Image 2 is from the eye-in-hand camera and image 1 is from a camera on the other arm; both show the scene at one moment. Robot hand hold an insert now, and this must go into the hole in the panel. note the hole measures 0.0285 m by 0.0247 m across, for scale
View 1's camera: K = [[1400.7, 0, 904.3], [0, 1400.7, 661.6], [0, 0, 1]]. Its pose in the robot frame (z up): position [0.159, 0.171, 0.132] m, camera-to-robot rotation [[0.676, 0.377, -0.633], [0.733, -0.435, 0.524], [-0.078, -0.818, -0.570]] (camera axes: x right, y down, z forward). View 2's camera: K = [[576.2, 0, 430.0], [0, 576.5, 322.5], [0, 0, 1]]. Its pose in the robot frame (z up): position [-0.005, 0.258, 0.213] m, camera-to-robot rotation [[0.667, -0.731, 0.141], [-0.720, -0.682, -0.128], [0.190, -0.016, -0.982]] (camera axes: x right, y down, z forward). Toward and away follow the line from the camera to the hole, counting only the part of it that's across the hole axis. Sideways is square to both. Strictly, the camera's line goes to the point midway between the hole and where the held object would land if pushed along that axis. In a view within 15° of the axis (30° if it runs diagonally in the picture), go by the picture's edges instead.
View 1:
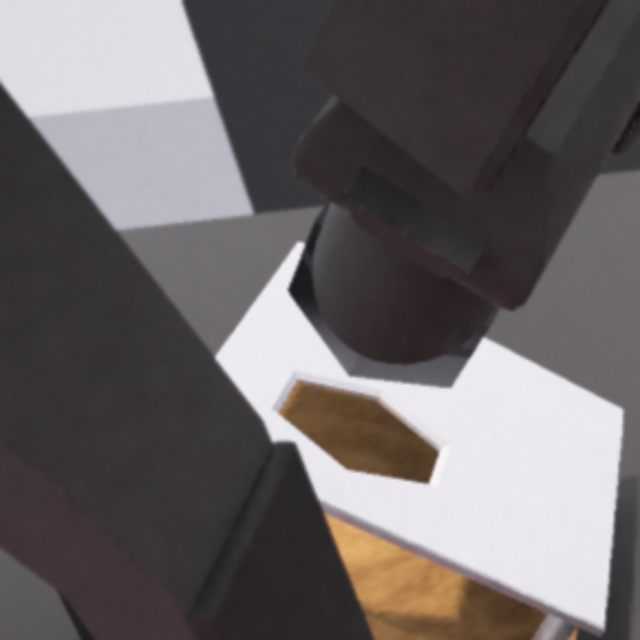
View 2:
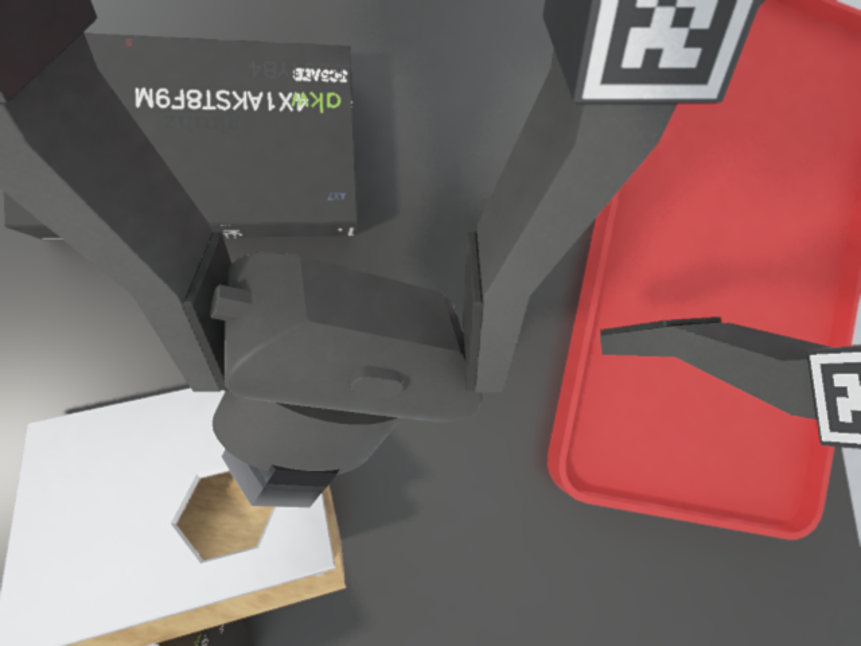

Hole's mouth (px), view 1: [365, 427]
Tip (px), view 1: [390, 311]
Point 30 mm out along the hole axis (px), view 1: [441, 272]
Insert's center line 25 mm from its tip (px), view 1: [444, 206]
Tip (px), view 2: [277, 463]
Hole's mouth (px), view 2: [226, 509]
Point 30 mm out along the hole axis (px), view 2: [195, 464]
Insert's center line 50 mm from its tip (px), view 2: [362, 335]
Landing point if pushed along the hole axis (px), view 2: [295, 505]
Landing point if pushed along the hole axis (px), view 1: [314, 468]
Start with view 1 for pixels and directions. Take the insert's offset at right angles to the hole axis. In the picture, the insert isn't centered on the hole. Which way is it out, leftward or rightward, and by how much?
Leftward, 4 mm
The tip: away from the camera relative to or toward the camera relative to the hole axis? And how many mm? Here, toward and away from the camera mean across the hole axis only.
Toward, 19 mm
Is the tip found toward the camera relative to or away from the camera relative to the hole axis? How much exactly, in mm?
Toward, 19 mm
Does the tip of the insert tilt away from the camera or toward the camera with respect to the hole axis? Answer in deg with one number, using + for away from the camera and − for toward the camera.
30
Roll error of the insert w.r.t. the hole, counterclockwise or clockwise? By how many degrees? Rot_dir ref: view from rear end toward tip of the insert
Clockwise, 4°
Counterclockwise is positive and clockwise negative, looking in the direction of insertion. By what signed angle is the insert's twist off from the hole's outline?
-4°
